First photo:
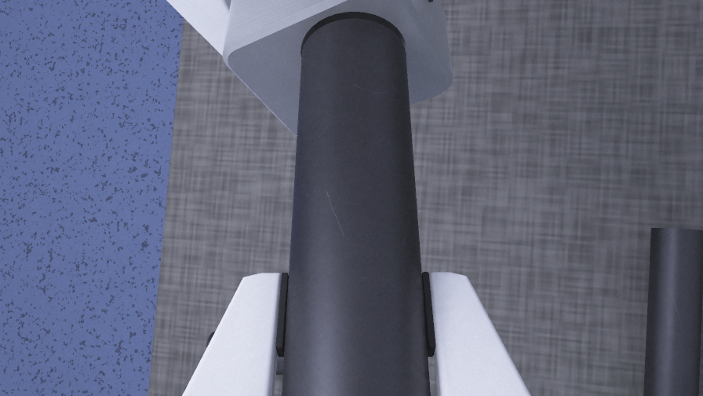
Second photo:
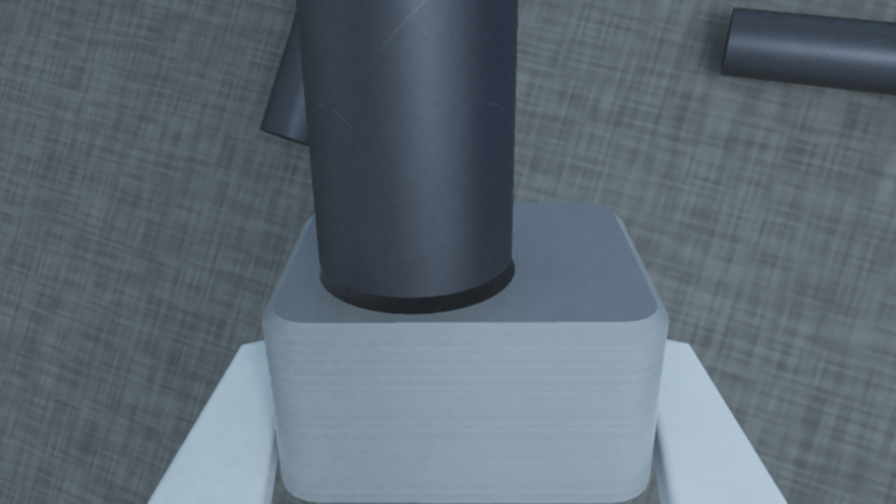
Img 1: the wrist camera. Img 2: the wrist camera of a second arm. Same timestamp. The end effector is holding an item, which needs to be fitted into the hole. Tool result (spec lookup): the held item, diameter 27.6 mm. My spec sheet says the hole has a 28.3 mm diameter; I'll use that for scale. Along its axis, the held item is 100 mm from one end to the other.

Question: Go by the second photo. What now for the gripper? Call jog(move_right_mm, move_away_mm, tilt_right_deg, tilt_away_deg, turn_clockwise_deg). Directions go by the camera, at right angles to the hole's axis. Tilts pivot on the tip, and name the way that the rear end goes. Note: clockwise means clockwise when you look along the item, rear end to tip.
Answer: jog(0.2, 0.2, 0, 0, 0)
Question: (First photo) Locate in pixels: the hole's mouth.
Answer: (353, 54)
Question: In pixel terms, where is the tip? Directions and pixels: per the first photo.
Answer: (353, 59)
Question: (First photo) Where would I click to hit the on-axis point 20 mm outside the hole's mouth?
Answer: (354, 111)
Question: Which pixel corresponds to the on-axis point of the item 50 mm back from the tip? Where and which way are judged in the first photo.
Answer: (354, 222)
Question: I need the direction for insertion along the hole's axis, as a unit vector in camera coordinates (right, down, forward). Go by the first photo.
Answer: [0.00, -0.84, 0.55]
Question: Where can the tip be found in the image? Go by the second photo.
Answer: (415, 252)
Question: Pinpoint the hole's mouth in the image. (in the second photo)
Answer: (417, 266)
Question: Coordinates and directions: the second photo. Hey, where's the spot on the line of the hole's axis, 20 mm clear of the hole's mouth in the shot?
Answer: (413, 132)
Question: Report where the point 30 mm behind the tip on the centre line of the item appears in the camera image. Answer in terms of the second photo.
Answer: (409, 39)
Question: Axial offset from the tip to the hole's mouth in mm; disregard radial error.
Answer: 2.4 mm
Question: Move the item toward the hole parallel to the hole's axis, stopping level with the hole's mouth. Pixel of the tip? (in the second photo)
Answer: (416, 267)
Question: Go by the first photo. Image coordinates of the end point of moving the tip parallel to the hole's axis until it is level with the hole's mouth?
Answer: (353, 53)
